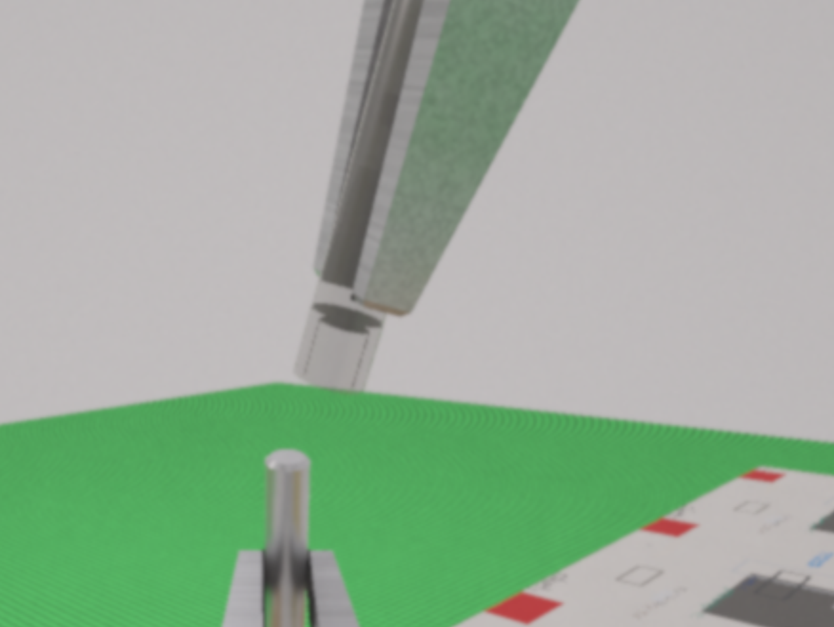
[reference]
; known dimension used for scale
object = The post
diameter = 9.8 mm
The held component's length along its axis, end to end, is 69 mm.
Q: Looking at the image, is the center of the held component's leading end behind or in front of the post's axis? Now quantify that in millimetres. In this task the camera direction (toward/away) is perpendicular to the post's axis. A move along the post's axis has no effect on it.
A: in front, 4.9 mm

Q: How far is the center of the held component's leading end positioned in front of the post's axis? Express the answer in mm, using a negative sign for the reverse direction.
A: 4.9

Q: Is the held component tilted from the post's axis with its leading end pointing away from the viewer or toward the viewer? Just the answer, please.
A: toward

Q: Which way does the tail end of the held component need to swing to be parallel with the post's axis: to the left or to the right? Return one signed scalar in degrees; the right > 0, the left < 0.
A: -13

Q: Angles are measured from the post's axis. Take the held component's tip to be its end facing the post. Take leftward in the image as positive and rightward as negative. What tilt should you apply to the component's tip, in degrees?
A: -13°

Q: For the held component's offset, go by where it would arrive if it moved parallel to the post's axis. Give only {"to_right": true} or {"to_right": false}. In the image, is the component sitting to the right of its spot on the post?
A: {"to_right": true}

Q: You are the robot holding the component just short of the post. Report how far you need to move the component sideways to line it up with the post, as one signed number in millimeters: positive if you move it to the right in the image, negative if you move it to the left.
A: -8.1 mm

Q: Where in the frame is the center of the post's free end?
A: (287, 456)

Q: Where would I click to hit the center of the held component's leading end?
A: (328, 380)

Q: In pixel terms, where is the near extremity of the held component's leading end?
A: (329, 391)

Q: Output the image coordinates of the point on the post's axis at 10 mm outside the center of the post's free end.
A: (288, 413)

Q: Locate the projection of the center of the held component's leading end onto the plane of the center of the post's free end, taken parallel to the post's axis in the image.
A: (325, 467)

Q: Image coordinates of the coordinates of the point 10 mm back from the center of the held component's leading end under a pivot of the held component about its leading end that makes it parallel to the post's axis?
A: (330, 331)
